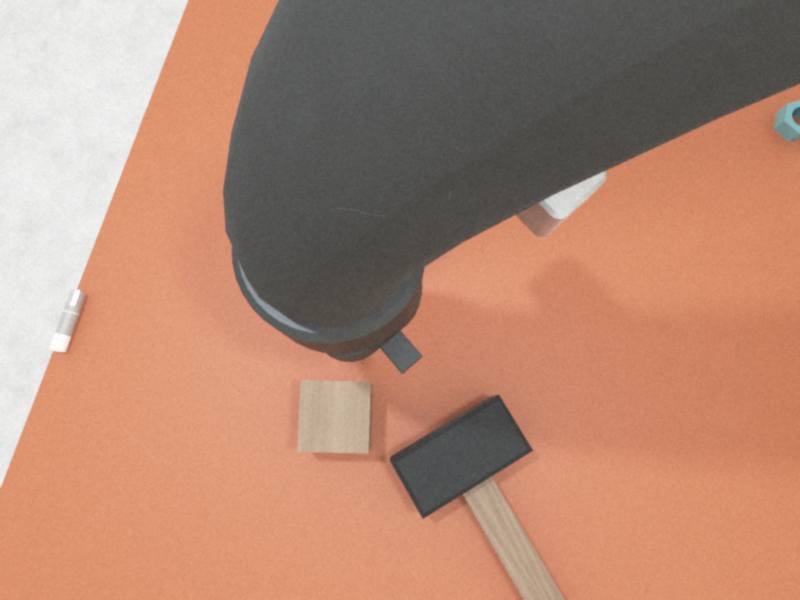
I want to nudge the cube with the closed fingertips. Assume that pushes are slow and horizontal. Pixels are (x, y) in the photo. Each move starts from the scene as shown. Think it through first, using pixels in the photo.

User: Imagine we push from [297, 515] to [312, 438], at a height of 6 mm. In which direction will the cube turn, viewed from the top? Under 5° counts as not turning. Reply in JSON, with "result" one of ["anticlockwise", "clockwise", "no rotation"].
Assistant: Center of mass: [337, 416]
Looking along the push, its line passes 16 mm left of the center of mass.
Pushing on the left turns it clockwise.
Answer: {"result": "clockwise"}

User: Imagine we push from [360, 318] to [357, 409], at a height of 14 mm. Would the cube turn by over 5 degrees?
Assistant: Center of mass: [337, 416]
Looking along the push, its line passes 13 mm left of the center of mass.
Pushing on the left turns it clockwise.
Answer: Yes

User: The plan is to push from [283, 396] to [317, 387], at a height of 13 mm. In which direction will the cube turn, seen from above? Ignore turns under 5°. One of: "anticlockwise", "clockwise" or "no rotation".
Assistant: Center of mass: [337, 416]
Looking along the push, its line passes 22 mm left of the center of mass.
Pushing on the left turns it clockwise.
Answer: clockwise

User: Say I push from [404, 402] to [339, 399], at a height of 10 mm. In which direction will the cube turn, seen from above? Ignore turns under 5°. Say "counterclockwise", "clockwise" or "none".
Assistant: Center of mass: [337, 416]
Looking along the push, its line passes 11 mm right of the center of mass.
Pushing on the right turns it counterclockwise.
Answer: counterclockwise

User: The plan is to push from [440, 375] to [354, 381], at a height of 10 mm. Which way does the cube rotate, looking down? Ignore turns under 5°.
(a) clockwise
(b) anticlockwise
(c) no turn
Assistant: Center of mass: [337, 416]
Looking along the push, its line passes 23 mm right of the center of mass.
Pushing on the right turns it counterclockwise.
Answer: b

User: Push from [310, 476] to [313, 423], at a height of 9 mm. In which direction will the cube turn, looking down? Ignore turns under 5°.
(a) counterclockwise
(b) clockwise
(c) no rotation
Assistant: Center of mass: [337, 416]
Looking along the push, its line passes 18 mm left of the center of mass.
Pushing on the left turns it clockwise.
Answer: b

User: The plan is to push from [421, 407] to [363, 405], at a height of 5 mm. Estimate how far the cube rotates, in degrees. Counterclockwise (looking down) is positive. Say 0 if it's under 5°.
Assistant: Center of mass: [337, 416]
Looking along the push, its line passes 7 mm right of the center of mass.
Pushing on the right turns it counterclockwise.
Answer: 24

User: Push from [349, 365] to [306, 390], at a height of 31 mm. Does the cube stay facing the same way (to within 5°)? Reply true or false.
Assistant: Center of mass: [337, 416]
Looking along the push, its line passes 25 mm right of the center of mass.
Pushing on the right turns it counterclockwise.
Answer: false
